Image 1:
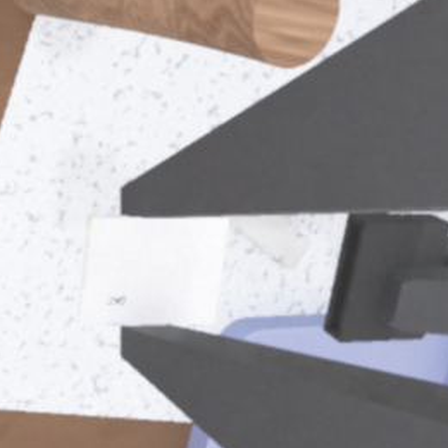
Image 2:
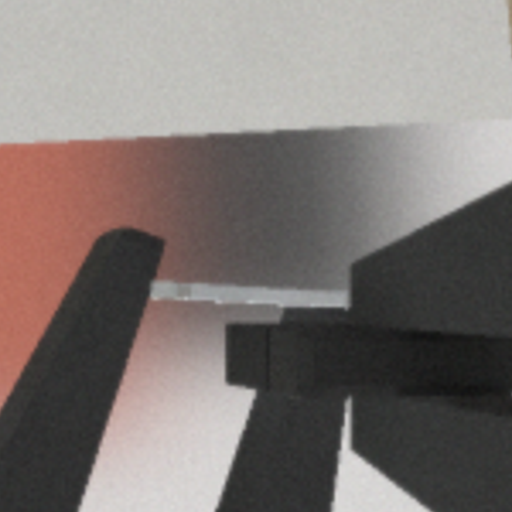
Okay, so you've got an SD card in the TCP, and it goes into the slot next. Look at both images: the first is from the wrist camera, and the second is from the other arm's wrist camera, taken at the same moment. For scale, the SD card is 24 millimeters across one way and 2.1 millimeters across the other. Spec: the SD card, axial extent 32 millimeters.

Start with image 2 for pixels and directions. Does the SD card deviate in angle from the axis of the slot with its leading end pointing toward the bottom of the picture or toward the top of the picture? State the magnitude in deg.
0°
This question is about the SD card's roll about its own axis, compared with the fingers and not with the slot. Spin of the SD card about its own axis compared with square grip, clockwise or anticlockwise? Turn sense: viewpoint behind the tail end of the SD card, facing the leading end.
Clockwise
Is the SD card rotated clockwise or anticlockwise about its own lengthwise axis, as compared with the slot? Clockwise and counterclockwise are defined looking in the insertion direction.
Anticlockwise
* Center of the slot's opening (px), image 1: (343, 278)
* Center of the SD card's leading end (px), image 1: (219, 270)
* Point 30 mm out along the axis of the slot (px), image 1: (224, 280)
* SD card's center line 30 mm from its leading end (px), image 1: (92, 271)
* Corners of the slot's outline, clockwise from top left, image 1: (350, 222), (359, 227), (336, 332), (327, 326)
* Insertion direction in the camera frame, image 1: [0.95, 0.01, 0.30]
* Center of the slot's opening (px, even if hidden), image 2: (343, 352)
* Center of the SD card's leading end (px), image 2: (262, 295)
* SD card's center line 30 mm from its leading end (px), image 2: (192, 292)
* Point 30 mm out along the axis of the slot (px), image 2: (254, 342)
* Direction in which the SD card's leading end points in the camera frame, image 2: [0.28, 0.00, -0.96]
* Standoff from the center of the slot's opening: 0.0278 m
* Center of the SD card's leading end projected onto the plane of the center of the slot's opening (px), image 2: (345, 298)
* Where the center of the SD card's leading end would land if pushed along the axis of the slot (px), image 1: (326, 268)
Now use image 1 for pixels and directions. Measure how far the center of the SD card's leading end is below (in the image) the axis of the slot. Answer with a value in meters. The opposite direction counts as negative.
-0.0022
